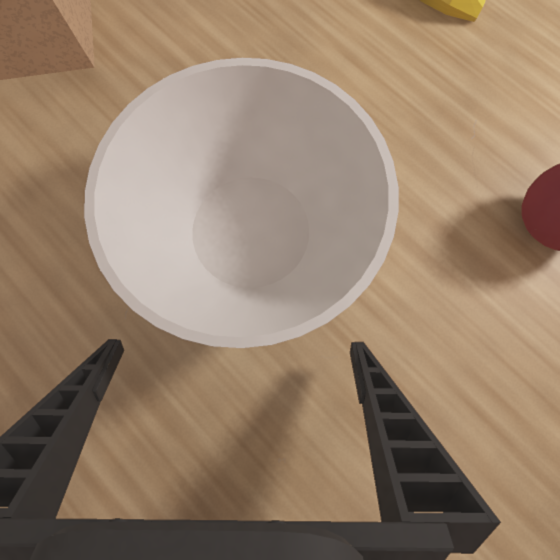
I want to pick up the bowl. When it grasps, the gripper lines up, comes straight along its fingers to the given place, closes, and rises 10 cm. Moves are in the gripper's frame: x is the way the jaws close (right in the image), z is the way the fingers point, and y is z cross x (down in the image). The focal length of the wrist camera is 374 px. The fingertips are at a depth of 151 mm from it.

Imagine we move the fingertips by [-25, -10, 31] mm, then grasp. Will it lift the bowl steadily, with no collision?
No.
